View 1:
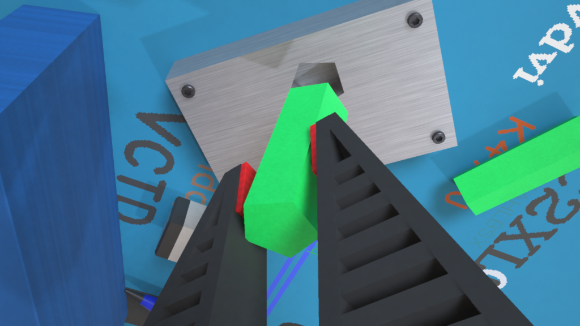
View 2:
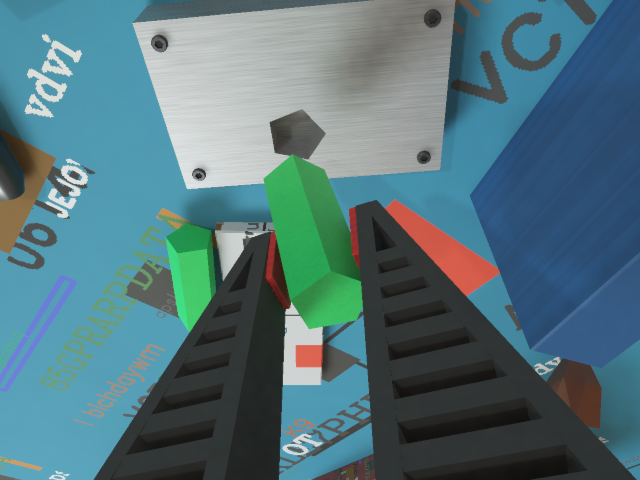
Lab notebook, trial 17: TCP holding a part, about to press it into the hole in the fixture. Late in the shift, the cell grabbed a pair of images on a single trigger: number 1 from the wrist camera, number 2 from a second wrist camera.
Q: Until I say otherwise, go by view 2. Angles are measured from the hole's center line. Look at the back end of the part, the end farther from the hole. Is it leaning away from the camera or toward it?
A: Toward it

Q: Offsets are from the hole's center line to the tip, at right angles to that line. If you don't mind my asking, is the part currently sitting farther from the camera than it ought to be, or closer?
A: farther

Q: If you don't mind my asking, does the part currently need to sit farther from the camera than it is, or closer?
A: closer

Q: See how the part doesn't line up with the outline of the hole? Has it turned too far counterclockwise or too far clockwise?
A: counterclockwise

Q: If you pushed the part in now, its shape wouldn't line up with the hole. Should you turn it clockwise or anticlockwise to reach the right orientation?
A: Turn it clockwise.
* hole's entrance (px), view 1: x=316, y=84
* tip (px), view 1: x=315, y=108
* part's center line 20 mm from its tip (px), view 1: x=301, y=153
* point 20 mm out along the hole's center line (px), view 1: x=318, y=117
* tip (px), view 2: x=294, y=182
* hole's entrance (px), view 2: x=296, y=136
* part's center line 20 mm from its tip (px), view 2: x=308, y=226
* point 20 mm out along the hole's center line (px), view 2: x=293, y=173
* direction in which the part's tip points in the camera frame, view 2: [-0.21, -0.63, 0.75]
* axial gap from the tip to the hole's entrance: 20.0 mm
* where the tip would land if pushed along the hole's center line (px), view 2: x=297, y=144
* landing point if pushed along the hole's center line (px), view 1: x=314, y=76

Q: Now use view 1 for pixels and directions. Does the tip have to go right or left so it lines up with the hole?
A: right

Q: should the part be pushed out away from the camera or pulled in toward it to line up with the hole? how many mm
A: pushed out away from the camera, 2.9 mm

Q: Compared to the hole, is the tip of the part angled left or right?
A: Right.

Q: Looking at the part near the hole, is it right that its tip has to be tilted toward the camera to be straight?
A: No
